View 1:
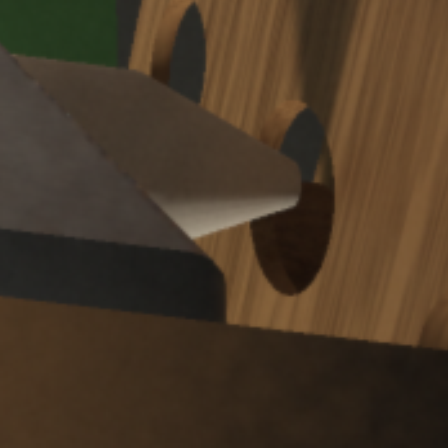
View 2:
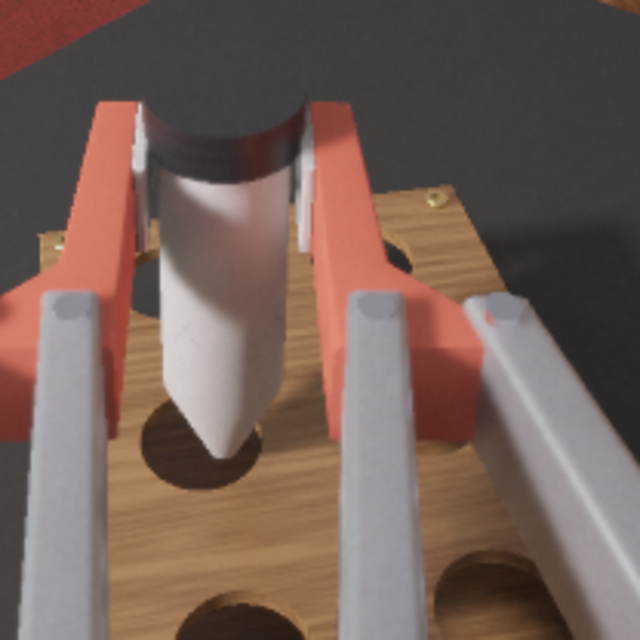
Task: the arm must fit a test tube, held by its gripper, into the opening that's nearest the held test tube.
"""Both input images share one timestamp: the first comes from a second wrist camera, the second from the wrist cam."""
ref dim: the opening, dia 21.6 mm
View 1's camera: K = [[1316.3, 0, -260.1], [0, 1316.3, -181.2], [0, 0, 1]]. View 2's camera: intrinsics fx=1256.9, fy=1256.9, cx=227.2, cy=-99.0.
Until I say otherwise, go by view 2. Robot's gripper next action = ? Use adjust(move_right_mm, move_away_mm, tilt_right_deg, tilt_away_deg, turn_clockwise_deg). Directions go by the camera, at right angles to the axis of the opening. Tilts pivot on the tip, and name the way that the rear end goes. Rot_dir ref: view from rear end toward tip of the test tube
adjust(-3.9, 3.7, 0, 2, 0)
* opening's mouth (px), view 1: (288, 195)
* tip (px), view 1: (290, 183)
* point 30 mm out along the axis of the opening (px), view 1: (28, 159)
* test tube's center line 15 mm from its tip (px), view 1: (157, 166)
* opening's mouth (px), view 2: (201, 439)
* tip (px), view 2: (223, 446)
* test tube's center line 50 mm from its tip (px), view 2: (223, 221)
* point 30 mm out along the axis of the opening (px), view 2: (199, 307)
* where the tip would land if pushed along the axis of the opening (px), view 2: (223, 456)
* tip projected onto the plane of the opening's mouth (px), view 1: (310, 186)
